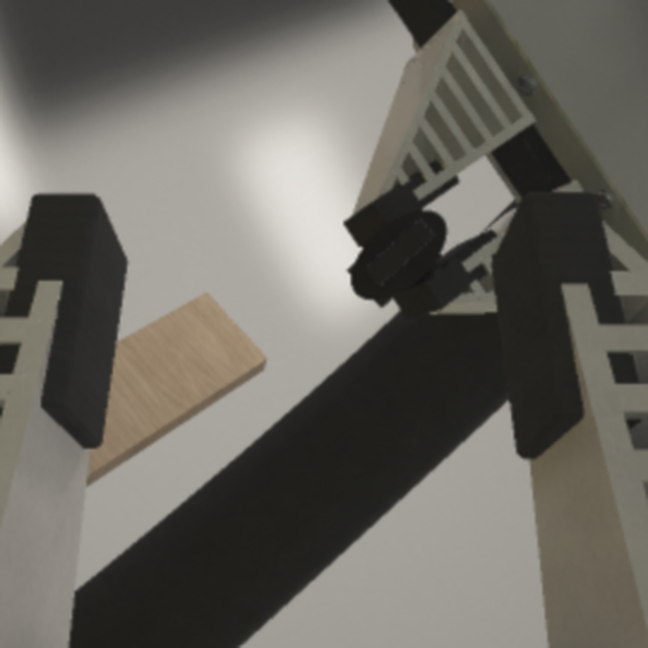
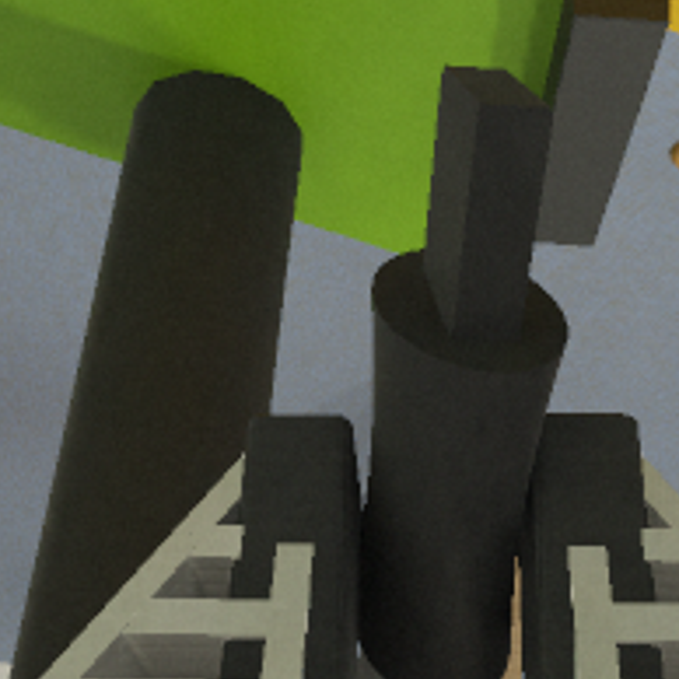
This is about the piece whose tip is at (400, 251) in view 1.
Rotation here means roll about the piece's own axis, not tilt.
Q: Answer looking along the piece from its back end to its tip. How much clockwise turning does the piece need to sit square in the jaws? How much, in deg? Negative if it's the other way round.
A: -9
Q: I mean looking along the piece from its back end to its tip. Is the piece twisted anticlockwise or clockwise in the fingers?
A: clockwise
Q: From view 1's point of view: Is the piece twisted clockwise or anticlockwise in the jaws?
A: anticlockwise
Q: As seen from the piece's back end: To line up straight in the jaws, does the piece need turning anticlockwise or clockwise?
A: anticlockwise
